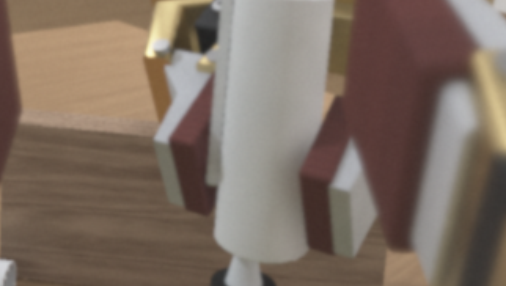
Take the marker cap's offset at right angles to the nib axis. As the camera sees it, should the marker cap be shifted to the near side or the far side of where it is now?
the far side

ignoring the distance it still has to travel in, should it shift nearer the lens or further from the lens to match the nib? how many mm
further from the lens, 1.2 mm

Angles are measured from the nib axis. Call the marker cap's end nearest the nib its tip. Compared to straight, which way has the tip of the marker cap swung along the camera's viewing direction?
Away from the camera

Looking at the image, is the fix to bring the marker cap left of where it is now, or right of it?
The fix is to bring it left.

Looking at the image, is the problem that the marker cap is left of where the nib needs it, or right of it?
It's right of it.

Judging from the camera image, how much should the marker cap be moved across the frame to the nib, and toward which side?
3.0 mm toward the left
